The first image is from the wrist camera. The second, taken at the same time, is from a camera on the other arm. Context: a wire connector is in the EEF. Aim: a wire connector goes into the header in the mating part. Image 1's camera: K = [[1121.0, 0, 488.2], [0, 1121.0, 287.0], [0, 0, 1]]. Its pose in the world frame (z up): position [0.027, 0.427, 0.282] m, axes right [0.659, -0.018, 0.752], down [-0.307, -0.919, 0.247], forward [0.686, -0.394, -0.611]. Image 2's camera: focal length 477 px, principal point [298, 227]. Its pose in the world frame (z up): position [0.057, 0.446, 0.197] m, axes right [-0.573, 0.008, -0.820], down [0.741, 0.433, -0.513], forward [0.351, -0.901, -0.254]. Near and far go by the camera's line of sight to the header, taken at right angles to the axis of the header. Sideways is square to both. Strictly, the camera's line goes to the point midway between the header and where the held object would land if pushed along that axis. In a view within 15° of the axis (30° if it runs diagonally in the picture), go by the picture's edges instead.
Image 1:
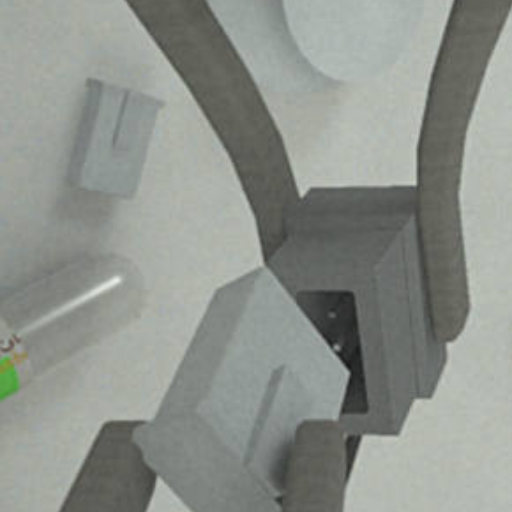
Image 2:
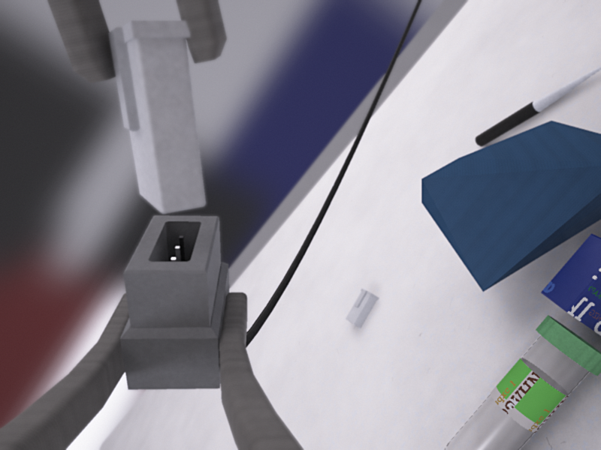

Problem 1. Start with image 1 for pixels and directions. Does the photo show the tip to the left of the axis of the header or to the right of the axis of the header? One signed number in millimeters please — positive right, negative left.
-5.7
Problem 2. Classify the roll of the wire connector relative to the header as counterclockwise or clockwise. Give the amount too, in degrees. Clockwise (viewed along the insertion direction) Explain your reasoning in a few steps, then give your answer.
Across its tip, its midline runs from [239, 276] to [326, 386]
Matched to the header, that would run from [270, 268] to [296, 392]
So it's rolled about 25° counterclockwise
=> counterclockwise, 25°
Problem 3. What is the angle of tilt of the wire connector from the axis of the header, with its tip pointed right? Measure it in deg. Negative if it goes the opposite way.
-9
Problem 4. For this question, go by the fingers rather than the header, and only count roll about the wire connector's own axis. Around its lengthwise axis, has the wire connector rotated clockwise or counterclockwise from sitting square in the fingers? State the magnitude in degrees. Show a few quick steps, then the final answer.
Across its tip, its midline runs from [239, 276] to [326, 386]
Square in the fingers, that would run from [280, 268] to [287, 392]
So it's rolled about 33° counterclockwise
=> counterclockwise, 33°
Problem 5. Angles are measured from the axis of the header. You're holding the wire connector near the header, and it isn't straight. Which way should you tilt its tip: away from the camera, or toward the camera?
away
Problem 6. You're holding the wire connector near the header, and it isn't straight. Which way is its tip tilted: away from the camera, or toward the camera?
toward
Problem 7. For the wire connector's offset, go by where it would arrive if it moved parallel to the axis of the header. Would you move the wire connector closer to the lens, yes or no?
No
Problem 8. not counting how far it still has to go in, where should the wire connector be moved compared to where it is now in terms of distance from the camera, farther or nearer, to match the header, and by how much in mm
farther, 5.5 mm
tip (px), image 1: [283, 332]
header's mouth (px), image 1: [332, 353]
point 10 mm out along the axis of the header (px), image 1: [307, 395]
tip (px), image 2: [170, 200]
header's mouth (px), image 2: [176, 239]
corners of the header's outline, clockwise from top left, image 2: [165, 221], [201, 221], [190, 261], [147, 261]
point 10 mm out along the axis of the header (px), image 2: [172, 188]
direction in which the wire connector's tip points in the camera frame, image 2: [0.06, 0.95, 0.30]
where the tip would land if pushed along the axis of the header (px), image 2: [175, 261]
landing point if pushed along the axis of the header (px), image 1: [314, 291]
